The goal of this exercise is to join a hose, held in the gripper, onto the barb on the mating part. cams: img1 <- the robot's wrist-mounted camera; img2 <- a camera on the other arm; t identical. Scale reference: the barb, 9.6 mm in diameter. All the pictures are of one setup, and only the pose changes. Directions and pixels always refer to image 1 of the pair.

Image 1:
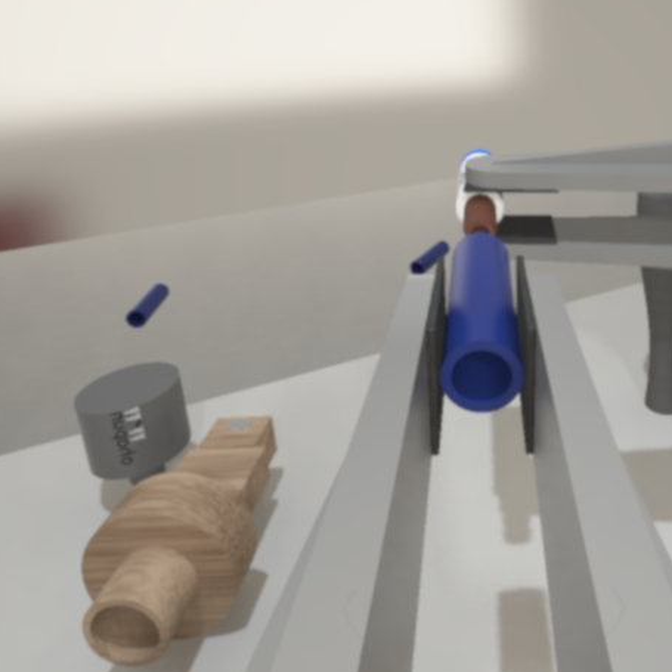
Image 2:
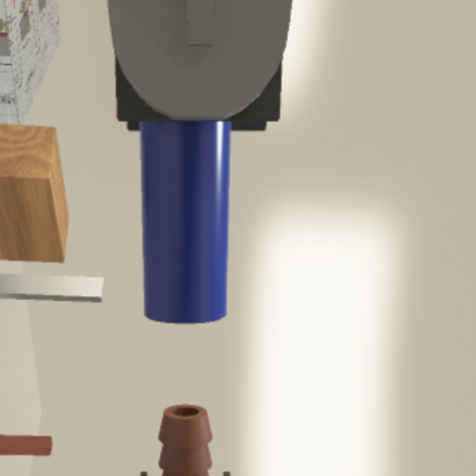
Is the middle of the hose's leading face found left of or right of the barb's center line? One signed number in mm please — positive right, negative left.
0.0

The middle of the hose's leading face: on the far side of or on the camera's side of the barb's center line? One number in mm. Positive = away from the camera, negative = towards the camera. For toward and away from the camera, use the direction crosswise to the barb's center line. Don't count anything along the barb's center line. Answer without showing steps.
0.0
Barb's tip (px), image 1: [480, 233]

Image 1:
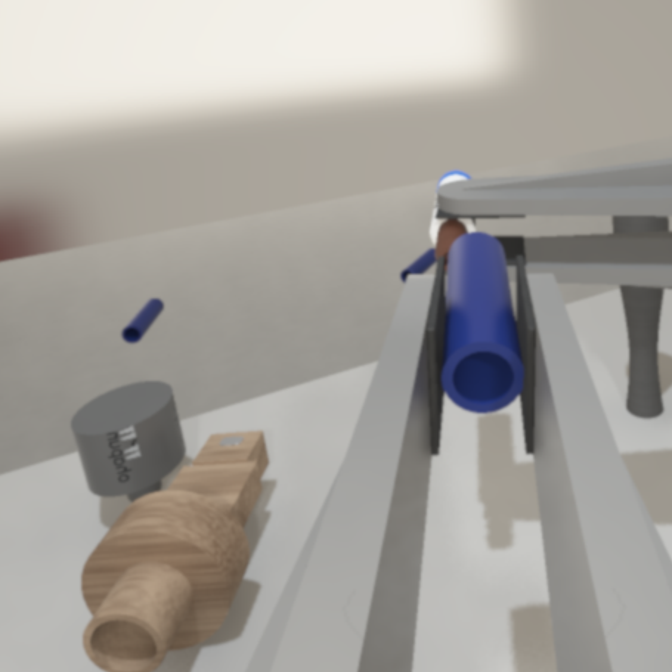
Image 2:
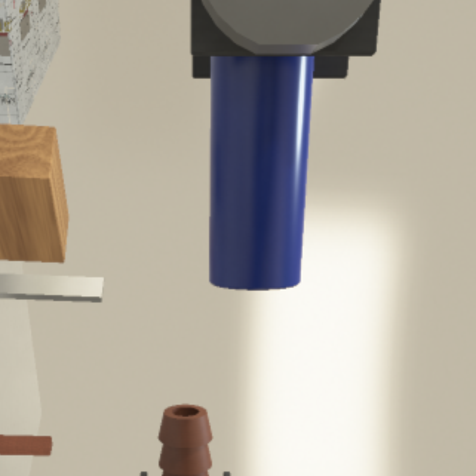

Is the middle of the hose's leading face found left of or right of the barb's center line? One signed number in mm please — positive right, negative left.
6.7

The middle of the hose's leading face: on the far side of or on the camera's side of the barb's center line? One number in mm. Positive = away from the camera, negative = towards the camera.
-10.8
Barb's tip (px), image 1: [450, 259]

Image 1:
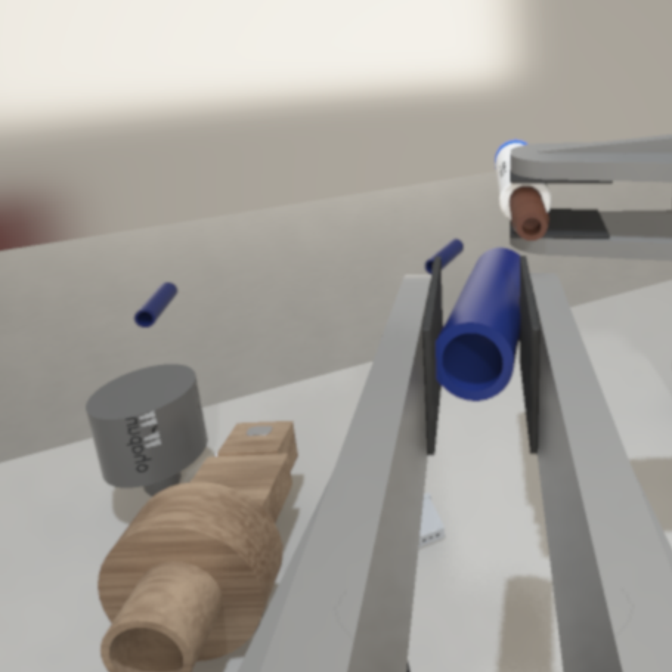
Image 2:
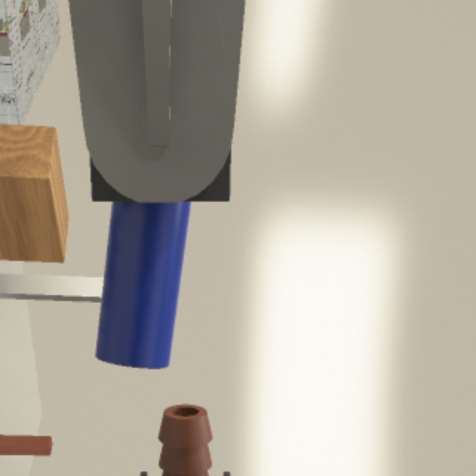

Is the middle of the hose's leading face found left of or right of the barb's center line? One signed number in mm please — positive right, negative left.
-9.1

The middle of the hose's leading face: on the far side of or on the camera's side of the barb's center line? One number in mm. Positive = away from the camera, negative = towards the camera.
8.3
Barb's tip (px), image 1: [531, 226]
